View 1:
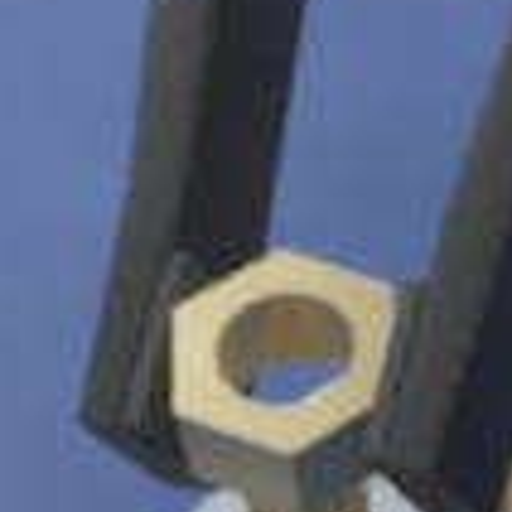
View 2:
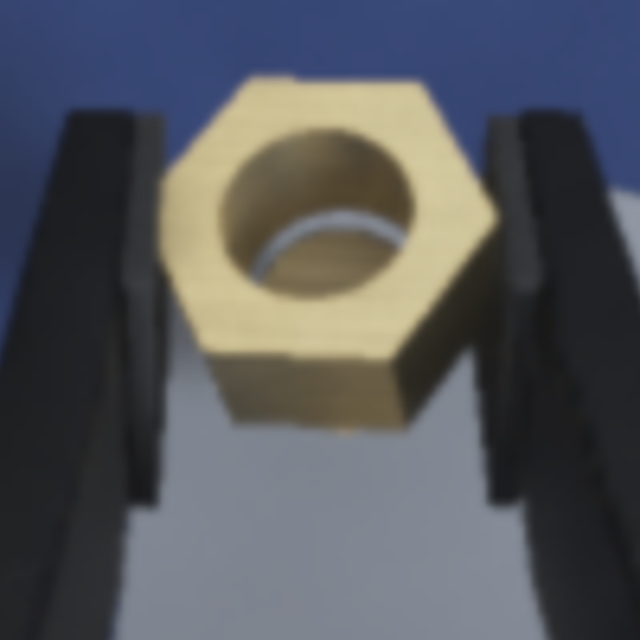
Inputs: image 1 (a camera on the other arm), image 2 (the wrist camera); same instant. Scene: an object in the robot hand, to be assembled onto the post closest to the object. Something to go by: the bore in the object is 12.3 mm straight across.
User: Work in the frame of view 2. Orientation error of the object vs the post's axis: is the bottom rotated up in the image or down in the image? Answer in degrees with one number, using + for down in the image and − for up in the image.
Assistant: +21
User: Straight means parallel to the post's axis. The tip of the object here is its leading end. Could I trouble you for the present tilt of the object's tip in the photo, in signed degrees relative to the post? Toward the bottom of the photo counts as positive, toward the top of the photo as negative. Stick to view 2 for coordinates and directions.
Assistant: +21°
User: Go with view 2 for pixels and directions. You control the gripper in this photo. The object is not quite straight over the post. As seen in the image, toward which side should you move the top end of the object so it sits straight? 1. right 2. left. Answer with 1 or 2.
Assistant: 1
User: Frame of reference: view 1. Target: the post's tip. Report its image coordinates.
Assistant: (304, 476)
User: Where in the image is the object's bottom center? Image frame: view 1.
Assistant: (298, 416)
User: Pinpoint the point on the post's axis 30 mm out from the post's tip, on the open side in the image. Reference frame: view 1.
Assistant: (278, 184)
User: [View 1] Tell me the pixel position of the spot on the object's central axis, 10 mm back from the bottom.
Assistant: (285, 349)
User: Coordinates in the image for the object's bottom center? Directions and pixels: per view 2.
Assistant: (337, 293)
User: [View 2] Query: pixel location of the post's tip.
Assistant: (339, 308)
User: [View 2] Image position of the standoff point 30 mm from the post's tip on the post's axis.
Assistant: (330, 232)
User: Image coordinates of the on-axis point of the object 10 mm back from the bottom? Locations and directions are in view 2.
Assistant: (316, 213)
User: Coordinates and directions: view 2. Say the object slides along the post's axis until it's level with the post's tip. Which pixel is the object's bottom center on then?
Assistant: (339, 307)
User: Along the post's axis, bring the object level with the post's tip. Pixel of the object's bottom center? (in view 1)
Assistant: (304, 476)
